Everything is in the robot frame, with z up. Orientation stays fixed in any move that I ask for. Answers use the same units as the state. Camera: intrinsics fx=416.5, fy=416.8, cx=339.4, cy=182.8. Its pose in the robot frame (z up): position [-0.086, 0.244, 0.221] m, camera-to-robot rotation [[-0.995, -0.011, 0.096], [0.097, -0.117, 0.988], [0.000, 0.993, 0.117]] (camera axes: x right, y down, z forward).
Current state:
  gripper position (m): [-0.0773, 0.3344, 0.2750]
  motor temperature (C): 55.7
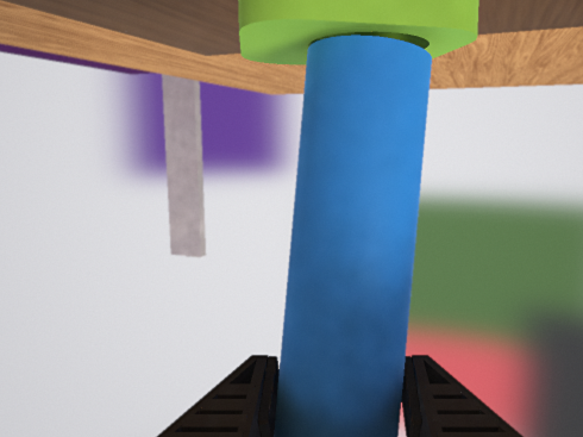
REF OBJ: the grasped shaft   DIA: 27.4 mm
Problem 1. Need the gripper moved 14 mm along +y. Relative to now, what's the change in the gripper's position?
[0.0000, 0.0140, 0.0000]
